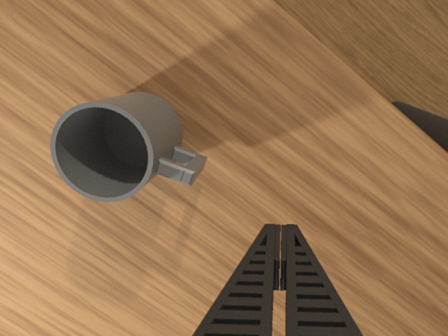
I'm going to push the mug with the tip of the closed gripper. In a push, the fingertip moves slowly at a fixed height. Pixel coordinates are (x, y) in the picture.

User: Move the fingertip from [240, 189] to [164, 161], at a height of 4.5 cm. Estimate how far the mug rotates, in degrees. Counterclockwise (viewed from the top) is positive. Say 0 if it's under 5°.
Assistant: 0

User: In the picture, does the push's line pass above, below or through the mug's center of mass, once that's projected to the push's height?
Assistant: Through it

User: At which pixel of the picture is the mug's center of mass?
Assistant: [134, 143]

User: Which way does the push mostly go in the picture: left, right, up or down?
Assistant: left
